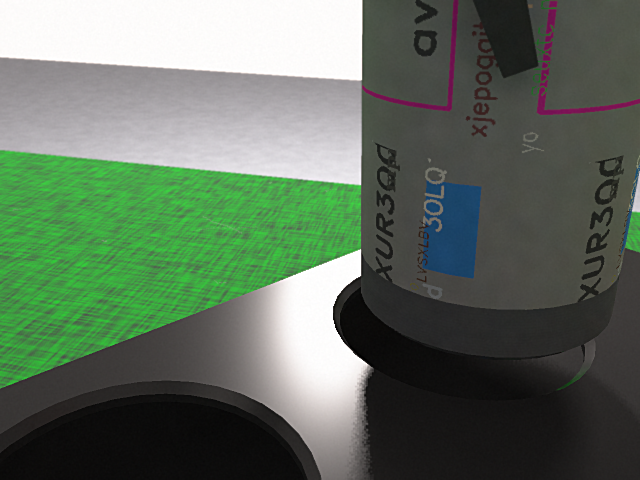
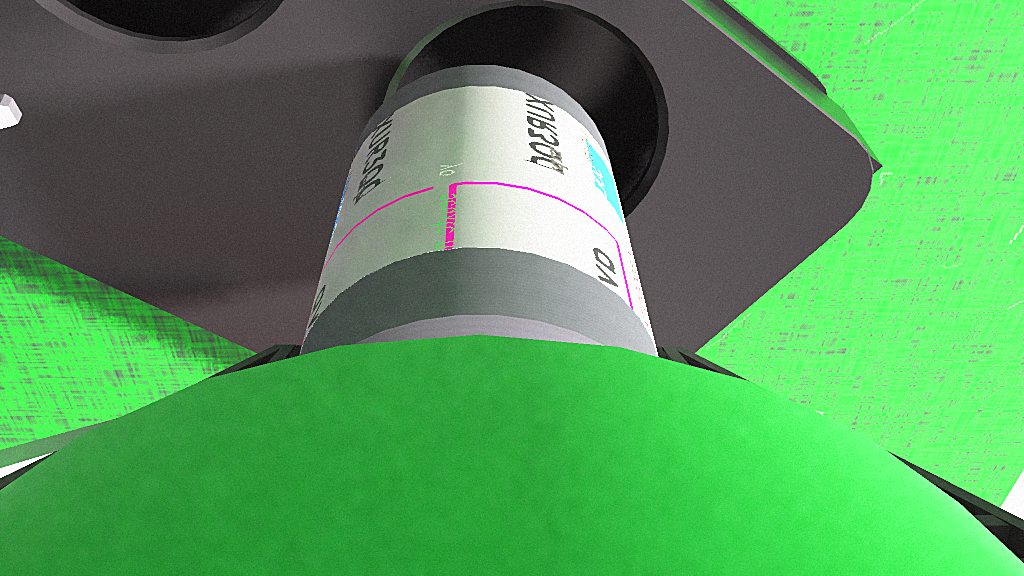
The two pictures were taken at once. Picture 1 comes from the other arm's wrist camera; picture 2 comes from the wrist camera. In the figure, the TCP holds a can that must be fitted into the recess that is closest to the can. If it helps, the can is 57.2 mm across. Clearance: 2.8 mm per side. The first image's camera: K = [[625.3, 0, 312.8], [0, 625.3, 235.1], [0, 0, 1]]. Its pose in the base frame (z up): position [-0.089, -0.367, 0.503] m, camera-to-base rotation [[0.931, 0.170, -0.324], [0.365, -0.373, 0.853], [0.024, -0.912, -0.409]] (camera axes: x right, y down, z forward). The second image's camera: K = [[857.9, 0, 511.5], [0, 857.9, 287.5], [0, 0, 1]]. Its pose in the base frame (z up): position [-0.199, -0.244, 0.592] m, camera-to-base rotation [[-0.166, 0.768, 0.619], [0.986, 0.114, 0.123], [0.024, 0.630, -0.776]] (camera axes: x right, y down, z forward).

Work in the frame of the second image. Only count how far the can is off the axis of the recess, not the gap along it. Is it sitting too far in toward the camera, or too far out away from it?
Too far out away from it
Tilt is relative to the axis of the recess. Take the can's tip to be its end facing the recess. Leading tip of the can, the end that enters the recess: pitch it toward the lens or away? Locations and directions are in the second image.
Toward the lens
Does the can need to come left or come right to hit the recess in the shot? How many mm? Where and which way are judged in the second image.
Right, 10.0 mm
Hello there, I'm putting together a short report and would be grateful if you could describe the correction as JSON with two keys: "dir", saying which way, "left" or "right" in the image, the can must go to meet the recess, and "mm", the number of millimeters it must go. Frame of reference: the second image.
{"dir": "right", "mm": 10.0}
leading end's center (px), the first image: (480, 295)
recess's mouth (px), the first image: (459, 318)
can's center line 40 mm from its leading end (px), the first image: (495, 131)
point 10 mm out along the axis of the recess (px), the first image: (463, 284)
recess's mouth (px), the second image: (524, 141)
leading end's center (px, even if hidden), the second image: (481, 184)
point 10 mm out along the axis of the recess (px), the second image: (526, 164)
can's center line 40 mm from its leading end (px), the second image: (480, 291)
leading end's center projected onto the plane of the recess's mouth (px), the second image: (482, 155)
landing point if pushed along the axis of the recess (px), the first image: (473, 340)
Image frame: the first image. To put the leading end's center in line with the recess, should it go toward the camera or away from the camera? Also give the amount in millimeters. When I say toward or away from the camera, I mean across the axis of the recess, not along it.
away, 9.6 mm
